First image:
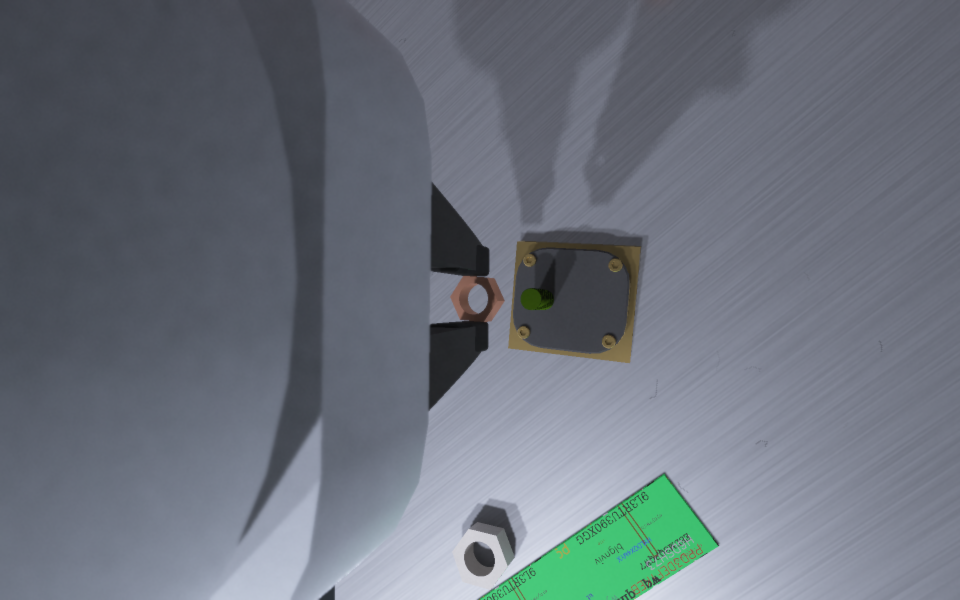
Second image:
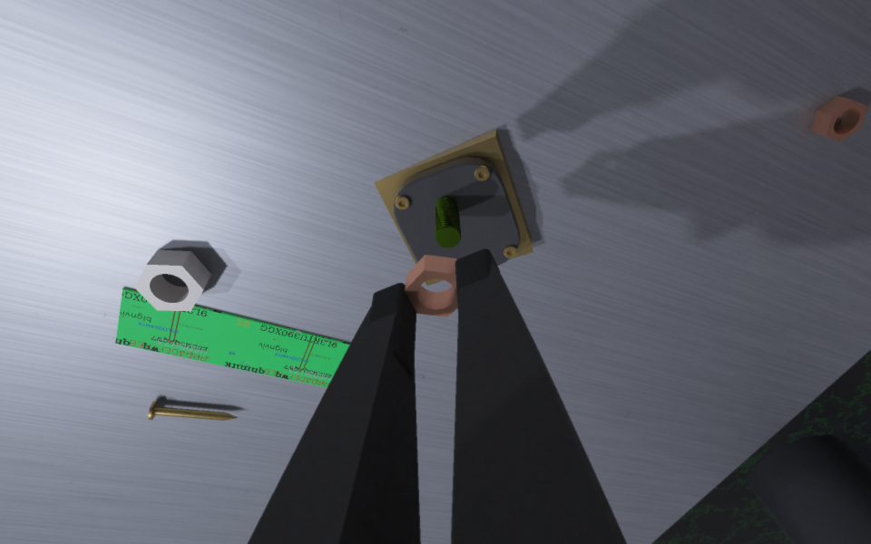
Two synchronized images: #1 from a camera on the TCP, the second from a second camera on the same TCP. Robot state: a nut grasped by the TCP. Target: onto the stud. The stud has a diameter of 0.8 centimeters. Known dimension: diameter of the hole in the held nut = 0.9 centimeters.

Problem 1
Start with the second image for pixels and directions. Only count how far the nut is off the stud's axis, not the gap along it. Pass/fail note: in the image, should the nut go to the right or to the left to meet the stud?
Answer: To the right
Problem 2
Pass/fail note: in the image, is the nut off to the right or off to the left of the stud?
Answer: Off to the left
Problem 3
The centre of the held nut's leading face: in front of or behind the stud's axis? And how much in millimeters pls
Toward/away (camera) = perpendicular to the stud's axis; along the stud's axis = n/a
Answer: In front, 6.7 mm
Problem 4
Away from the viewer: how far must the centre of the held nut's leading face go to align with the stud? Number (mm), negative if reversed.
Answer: 6.7
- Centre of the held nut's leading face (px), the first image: (481,298)
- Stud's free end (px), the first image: (530,299)
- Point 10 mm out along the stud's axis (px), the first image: (523,298)
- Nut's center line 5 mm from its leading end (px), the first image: (475,298)
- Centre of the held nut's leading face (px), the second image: (436,277)
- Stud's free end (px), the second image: (448,237)
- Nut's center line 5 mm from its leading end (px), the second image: (436,289)
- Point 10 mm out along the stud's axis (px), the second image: (449,256)
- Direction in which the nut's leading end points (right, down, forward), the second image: [0.02, -0.57, 0.82]
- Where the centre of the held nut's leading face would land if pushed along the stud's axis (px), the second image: (436,218)
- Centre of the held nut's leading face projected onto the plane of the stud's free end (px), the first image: (510,299)
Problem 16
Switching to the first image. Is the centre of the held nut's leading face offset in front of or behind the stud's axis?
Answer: Behind
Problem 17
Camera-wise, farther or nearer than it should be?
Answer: Farther
